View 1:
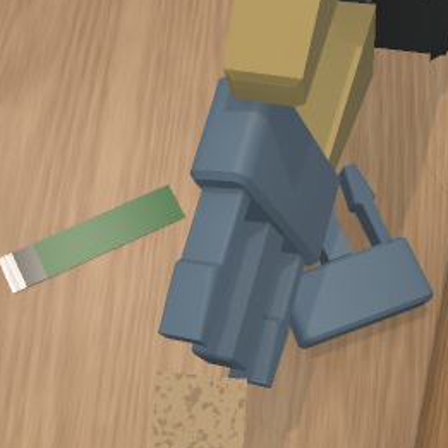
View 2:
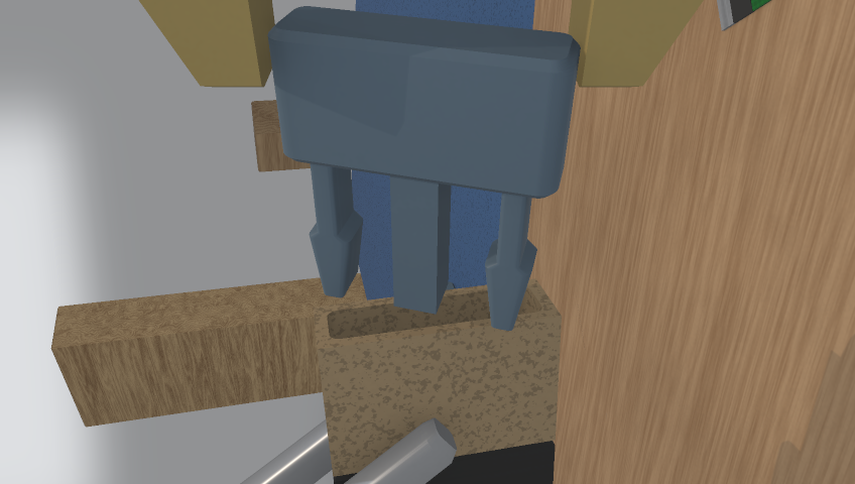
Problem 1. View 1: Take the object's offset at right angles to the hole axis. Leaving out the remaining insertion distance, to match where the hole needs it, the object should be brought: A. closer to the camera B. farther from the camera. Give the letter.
B

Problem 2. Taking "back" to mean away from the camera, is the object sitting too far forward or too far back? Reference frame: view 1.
too far forward

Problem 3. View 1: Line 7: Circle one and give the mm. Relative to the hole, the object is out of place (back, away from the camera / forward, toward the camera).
Forward, toward the camera, 2 mm

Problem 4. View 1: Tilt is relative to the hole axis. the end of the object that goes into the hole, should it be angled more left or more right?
right

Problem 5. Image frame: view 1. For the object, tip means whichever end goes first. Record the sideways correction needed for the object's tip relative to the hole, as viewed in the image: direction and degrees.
Right, 11.8°

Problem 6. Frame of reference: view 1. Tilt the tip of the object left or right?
Right

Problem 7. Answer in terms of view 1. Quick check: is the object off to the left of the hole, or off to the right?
It's off to the right.

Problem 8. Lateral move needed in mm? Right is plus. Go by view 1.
-2 mm

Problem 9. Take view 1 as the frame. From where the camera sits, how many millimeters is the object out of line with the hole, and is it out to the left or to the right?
2 mm, to the right
